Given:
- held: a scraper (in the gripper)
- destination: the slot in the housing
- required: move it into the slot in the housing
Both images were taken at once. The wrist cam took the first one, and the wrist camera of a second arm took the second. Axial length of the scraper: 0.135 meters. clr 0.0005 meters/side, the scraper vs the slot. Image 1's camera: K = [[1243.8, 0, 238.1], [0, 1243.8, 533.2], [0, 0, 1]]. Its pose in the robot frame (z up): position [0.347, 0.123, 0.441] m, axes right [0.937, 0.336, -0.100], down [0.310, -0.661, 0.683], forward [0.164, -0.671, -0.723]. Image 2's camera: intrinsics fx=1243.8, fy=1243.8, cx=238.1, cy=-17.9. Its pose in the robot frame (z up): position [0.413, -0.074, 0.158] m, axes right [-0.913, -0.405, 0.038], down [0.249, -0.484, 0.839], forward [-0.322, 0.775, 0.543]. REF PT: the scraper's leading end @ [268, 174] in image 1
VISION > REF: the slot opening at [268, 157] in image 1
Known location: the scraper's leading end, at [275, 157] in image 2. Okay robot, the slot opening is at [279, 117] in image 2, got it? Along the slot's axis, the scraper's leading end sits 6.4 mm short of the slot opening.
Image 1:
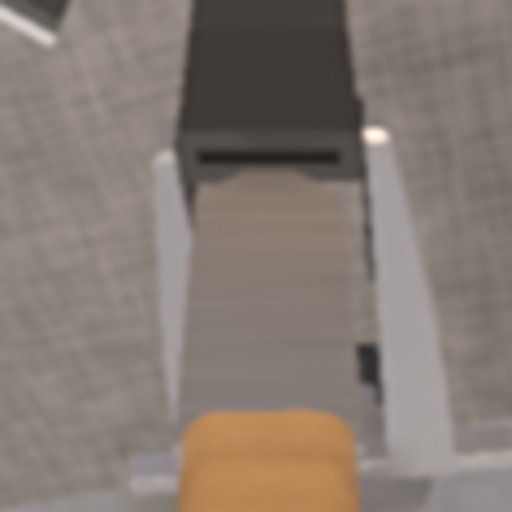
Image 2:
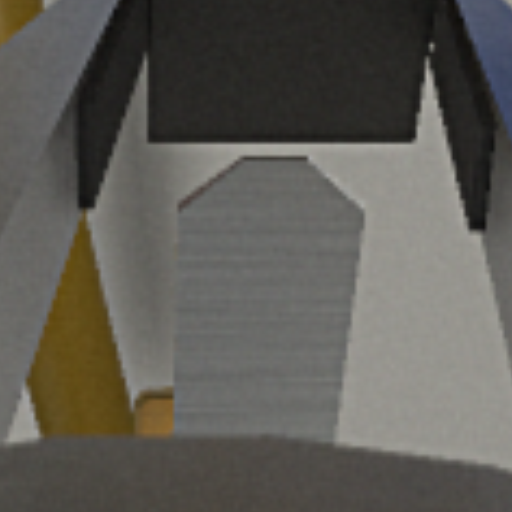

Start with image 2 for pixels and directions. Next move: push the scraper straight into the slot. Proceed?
Yes. It's lined up and straight, so slide it straight in.
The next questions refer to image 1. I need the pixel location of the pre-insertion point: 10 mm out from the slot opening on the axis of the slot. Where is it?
[268, 186]
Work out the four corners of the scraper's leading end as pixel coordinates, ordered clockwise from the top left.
[244, 171], [292, 171], [292, 176], [245, 176]
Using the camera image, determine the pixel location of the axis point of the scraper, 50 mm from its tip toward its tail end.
[268, 354]
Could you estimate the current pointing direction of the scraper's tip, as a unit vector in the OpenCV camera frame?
[0.02, -0.69, 0.73]
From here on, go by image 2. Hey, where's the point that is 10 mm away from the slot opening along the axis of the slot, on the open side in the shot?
[273, 182]
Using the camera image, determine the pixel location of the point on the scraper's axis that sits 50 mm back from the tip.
[254, 430]
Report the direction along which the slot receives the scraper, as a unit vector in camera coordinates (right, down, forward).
[0.05, -0.84, -0.54]
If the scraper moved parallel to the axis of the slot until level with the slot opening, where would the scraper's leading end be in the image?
[279, 115]
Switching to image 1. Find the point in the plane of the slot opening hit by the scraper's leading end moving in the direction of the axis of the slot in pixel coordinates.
[268, 155]
